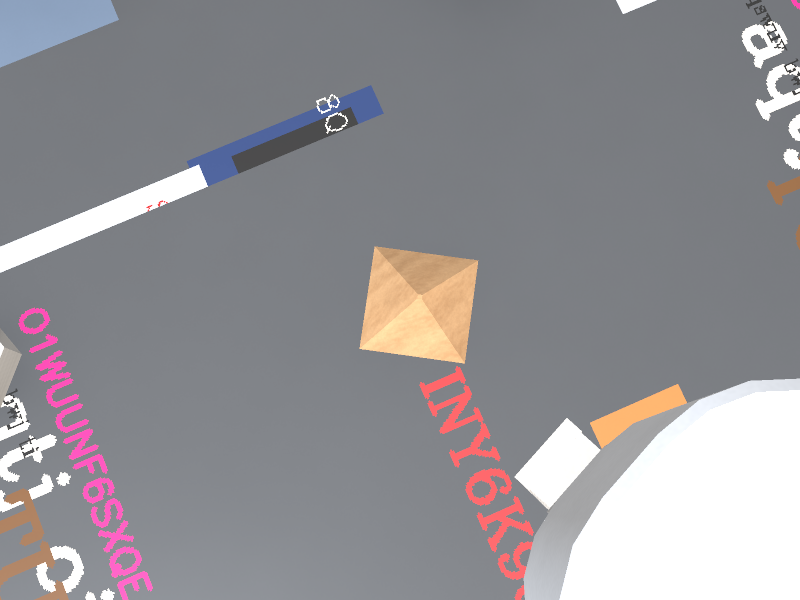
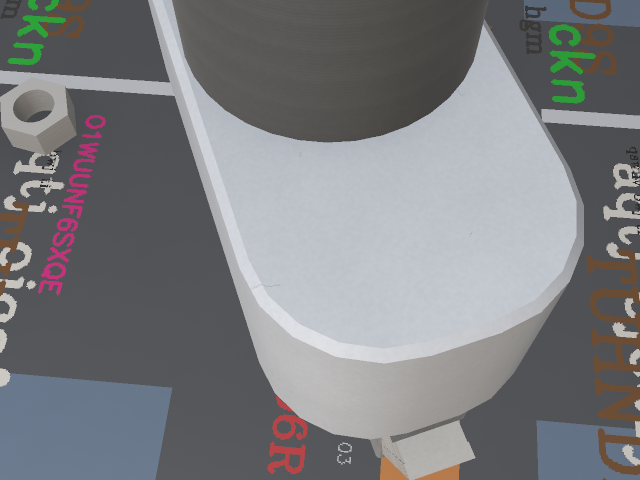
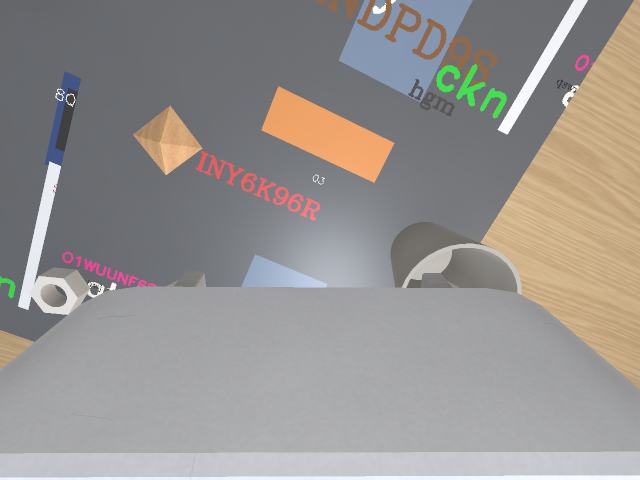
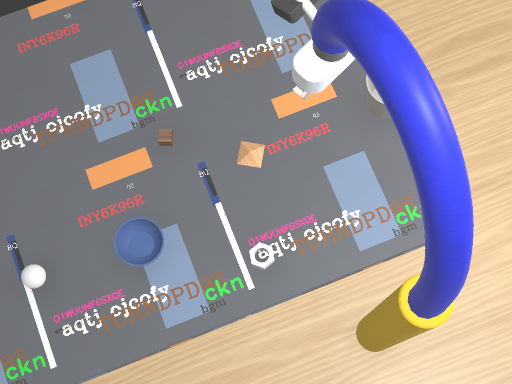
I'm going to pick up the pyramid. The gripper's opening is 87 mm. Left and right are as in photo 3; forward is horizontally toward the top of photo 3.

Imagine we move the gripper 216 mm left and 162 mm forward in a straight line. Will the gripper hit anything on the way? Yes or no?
No
